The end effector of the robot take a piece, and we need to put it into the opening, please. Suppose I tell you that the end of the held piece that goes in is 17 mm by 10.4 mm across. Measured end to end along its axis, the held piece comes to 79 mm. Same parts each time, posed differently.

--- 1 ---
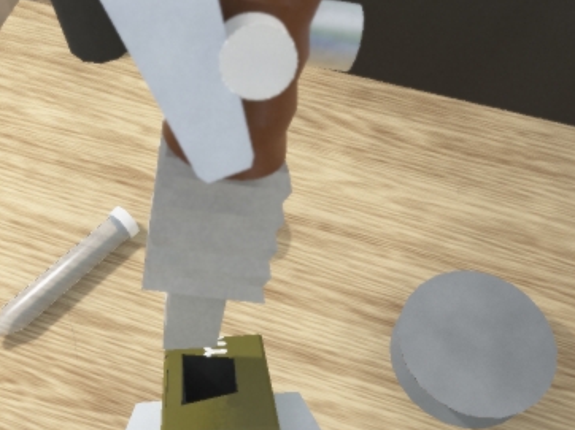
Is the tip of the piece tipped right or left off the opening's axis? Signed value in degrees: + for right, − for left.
-12
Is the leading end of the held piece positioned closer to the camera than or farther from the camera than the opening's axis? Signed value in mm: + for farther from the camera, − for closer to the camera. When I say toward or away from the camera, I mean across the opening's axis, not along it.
0.4
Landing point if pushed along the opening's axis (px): (193, 376)

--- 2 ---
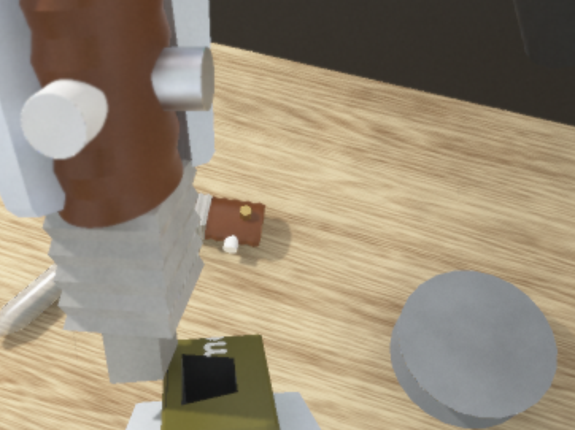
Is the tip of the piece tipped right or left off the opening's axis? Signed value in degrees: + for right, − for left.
1
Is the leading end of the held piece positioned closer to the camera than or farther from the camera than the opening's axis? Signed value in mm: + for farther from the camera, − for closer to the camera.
6.0
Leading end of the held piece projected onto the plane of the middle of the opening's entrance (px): (148, 366)

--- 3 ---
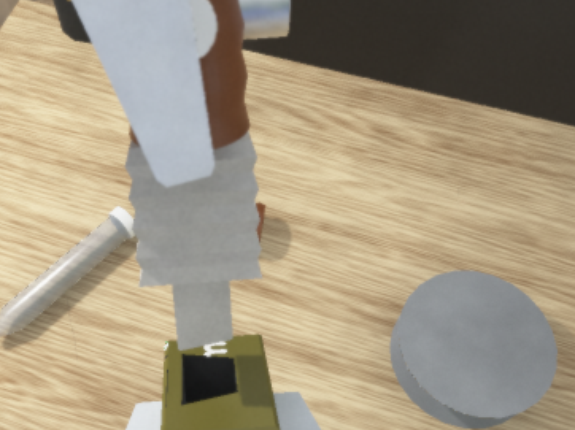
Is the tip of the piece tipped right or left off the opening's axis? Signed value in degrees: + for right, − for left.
0
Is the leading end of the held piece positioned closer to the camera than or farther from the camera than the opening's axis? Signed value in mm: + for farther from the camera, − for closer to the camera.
0.0
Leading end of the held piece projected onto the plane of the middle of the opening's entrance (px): (208, 376)
